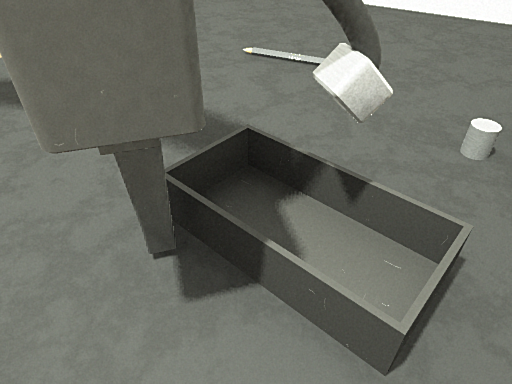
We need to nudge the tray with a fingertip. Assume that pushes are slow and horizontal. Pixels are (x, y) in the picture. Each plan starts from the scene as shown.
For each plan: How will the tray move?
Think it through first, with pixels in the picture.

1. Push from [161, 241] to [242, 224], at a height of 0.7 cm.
Center of mass: [299, 226]
Looking along the push, its line passes 1.9 cm left of the center of mass.
Pushing on the left turns it clockwise.
Answer: It slides, and turns clockwise by about 20° (seen from above).

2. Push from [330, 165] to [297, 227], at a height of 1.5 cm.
Center of mass: [299, 226]
The line of the push goes through the center of mass.
That leaves almost no lever to turn it.
Answer: It slides along with almost no turn.

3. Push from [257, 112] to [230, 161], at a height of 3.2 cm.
Center of mass: [299, 226]
Looking along the push, its line passes 5.6 cm right of the center of mass.
Pushing on the right turns it counterclockwise.
Answer: It slides, and turns counterclockwise by about 20° (seen from above).

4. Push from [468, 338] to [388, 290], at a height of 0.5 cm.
Center of mass: [299, 226]
The line of the push goes through the center of mass.
That leaves almost no lever to turn it.
Answer: It slides along with almost no turn.

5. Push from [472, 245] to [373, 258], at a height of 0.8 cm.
Center of mass: [299, 226]
Looking along the push, its line passes 2.9 cm left of the center of mass.
Pushing on the left turns it clockwise.
Answer: It slides, and turns clockwise by about 15° (seen from above).

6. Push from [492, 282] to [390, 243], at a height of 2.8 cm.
Center of mass: [299, 226]
The line of the push goes through the center of mass.
That leaves almost no lever to turn it.
Answer: It slides along with almost no turn.
